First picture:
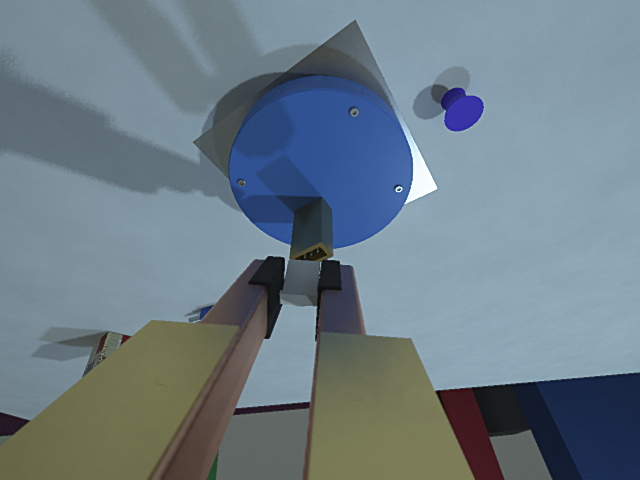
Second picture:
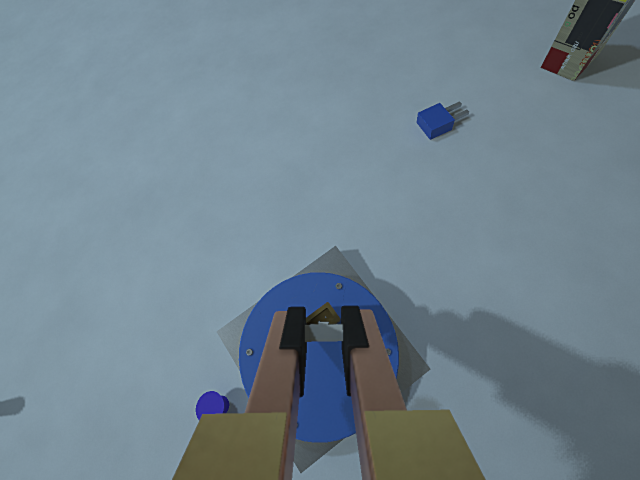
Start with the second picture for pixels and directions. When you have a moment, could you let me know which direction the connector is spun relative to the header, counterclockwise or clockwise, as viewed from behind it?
Clockwise
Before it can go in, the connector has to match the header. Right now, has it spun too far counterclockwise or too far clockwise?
clockwise
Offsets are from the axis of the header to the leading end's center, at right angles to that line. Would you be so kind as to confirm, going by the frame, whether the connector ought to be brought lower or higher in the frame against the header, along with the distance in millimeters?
Higher, 5.0 mm
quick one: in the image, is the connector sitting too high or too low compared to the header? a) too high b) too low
b
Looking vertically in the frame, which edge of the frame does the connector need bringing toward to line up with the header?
The top edge
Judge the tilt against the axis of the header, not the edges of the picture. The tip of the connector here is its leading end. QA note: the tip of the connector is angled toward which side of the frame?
Left
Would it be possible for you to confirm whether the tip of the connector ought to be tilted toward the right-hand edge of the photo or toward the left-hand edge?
It ought to be tilted toward the right-hand edge.
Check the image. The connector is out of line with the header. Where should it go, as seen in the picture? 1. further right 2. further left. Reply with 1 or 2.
2
